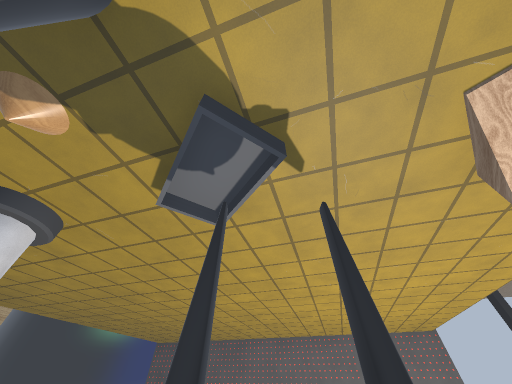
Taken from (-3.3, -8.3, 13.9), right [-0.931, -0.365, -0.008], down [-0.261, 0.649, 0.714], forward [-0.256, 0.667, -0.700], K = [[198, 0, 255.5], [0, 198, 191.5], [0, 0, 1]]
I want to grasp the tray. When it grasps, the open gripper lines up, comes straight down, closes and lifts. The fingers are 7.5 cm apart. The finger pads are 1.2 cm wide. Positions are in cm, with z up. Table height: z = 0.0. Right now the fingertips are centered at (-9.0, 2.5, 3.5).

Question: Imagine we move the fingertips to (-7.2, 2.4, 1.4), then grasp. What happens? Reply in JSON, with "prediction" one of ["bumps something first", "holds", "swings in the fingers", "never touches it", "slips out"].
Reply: {"prediction": "holds"}

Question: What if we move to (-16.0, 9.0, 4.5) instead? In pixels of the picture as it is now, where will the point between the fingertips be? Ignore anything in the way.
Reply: (307, 264)

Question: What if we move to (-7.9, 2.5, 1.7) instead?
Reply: (261, 185)

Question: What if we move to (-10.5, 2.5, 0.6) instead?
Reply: (286, 185)

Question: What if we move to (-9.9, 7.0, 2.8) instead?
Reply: (262, 229)
